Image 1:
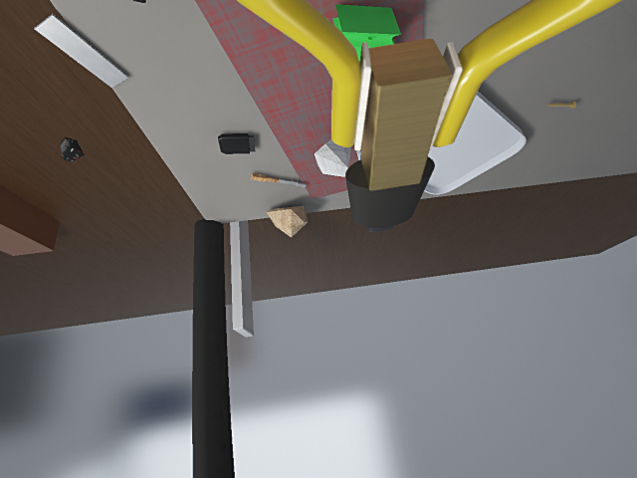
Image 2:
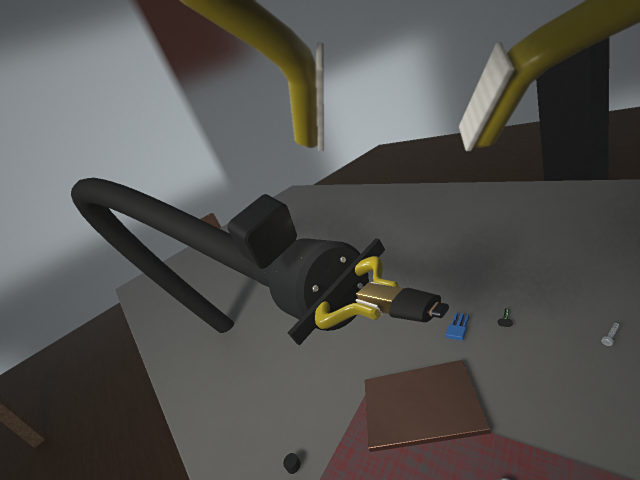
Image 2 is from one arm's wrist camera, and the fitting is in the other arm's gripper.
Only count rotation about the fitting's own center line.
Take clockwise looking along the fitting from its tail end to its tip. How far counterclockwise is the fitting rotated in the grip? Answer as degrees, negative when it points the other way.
8
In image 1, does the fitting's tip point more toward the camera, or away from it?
away
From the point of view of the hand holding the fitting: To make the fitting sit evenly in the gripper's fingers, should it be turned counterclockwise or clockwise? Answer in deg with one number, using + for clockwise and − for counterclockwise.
8
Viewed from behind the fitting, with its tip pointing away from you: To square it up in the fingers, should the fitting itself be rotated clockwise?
yes
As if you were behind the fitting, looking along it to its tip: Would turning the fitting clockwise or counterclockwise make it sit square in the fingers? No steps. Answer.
clockwise
